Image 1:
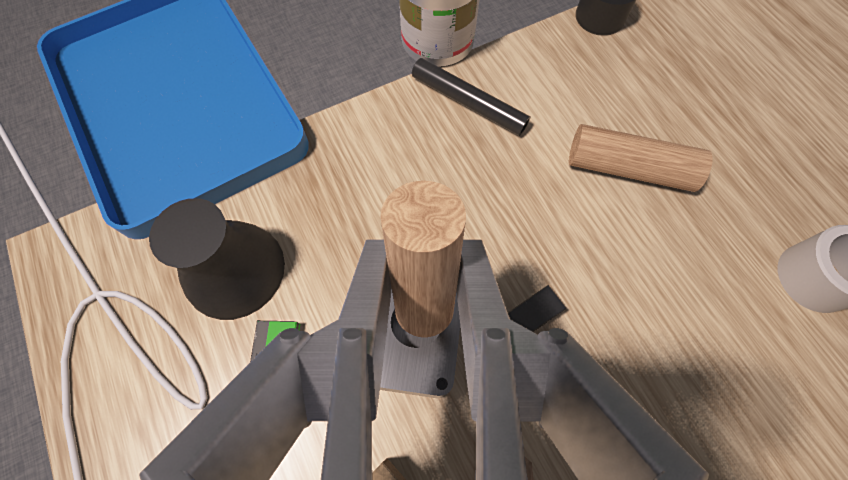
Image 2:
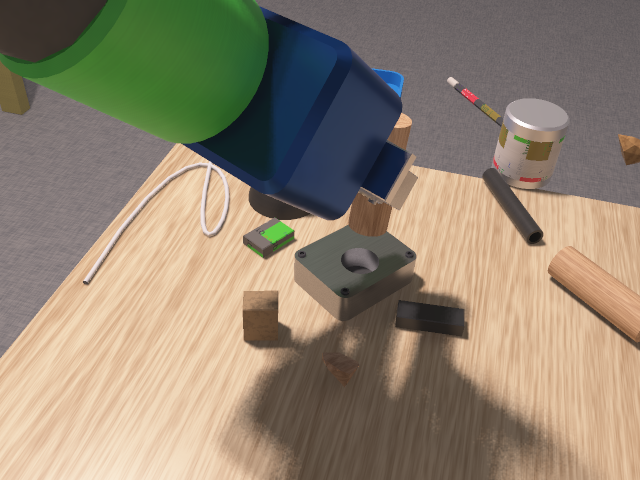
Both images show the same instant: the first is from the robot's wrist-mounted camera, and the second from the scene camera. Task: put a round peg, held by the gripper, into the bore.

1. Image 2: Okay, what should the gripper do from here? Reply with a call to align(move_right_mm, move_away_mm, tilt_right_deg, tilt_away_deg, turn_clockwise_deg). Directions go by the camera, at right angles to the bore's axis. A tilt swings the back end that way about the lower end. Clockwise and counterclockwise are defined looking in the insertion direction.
align(-2.2, 3.6, -5, -7, 0)
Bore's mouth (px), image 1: [416, 321]
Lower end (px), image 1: [424, 309]
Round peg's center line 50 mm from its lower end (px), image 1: [423, 251]
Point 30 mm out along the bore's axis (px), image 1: [415, 307]
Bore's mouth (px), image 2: [360, 260]
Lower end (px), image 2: [367, 225]
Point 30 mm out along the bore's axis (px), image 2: [364, 225]
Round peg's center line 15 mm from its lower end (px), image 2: [372, 204]
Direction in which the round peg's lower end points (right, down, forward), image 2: [-0.15, 0.82, 0.55]
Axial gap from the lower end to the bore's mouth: 33.1 mm
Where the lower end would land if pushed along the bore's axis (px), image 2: [363, 264]
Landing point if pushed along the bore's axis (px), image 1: [424, 325]

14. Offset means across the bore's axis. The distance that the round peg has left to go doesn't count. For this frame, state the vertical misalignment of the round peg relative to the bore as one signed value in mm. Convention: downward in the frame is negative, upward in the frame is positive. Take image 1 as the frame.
-1.7 mm

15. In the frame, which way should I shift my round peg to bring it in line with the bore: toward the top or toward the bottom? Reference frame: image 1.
top
